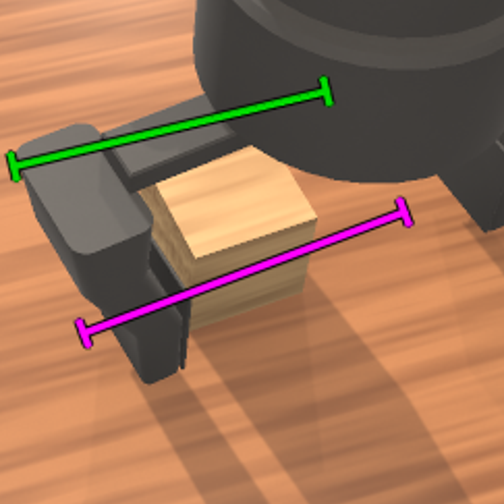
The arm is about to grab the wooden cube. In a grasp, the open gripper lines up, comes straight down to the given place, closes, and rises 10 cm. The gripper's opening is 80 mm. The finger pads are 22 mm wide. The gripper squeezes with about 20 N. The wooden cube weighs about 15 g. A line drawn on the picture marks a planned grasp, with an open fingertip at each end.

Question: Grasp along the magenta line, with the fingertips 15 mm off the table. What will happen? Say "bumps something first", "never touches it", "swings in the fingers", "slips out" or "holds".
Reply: holds
